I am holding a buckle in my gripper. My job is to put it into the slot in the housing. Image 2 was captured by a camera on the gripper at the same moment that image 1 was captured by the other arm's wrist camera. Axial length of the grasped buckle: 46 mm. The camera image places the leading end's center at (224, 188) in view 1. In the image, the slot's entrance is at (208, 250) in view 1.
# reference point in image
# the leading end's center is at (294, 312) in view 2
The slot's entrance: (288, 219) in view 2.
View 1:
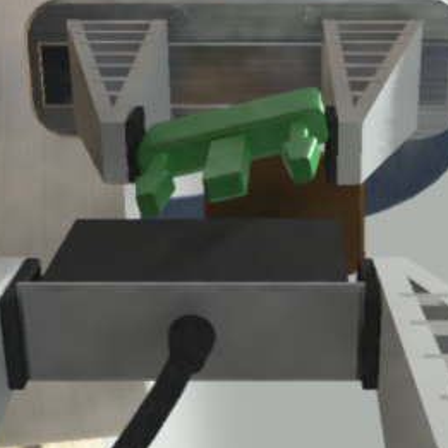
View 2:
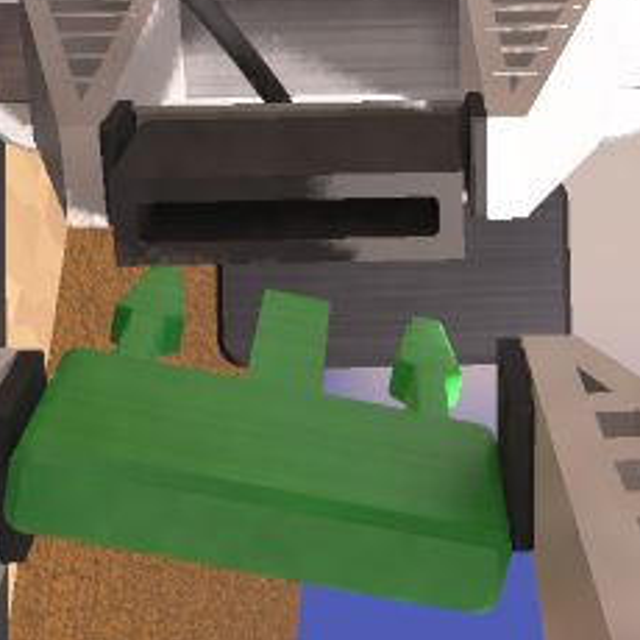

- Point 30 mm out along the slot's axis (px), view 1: (219, 190)
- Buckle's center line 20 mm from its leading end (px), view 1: (229, 155)
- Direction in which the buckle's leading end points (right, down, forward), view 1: [0.00, 0.39, -0.92]
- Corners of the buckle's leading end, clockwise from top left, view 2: (150, 264), (442, 322), (433, 359), (144, 303)
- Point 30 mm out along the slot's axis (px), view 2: (269, 316)
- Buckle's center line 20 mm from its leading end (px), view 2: (281, 392)
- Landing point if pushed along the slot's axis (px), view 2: (303, 254)
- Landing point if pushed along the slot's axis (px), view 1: (217, 225)
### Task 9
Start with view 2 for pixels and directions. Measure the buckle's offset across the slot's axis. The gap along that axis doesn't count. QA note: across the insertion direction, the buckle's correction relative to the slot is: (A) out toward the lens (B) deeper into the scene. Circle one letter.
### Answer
A
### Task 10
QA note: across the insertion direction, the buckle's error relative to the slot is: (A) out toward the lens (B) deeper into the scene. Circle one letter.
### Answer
B
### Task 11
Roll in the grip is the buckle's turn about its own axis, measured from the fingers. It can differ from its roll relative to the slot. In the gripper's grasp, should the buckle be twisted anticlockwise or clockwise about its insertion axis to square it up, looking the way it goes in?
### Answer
Anticlockwise
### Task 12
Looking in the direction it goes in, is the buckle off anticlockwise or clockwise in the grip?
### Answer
clockwise
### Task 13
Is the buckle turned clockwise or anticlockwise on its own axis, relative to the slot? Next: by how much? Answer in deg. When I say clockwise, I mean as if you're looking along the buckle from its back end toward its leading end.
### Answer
Clockwise, 13.3°
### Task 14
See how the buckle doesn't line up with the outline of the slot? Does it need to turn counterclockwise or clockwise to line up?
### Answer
counterclockwise
